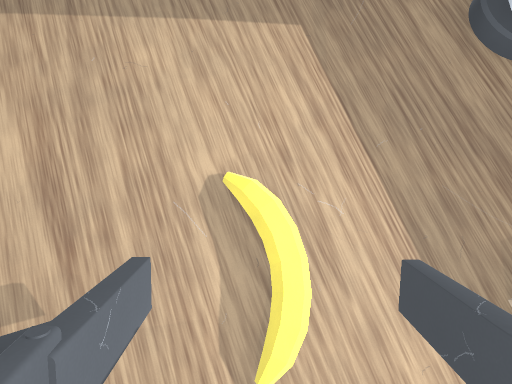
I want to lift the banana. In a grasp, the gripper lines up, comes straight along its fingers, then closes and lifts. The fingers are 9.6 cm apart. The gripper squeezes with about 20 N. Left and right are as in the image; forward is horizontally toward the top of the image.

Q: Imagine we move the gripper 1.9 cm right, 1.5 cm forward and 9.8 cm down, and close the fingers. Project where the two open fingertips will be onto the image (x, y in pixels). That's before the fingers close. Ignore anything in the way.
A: (222, 268) and (363, 269)

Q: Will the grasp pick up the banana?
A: Yes.

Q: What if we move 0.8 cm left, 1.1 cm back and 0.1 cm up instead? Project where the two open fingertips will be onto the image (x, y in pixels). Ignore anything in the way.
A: (125, 314) and (383, 316)

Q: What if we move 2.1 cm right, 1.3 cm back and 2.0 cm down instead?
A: (209, 316) and (431, 318)

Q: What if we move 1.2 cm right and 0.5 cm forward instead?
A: (182, 269) and (427, 272)

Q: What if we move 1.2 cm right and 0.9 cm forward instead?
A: (185, 260) and (428, 262)

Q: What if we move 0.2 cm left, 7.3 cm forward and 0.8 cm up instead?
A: (157, 106) and (379, 109)

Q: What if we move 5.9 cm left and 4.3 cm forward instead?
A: (19, 177) and (247, 180)
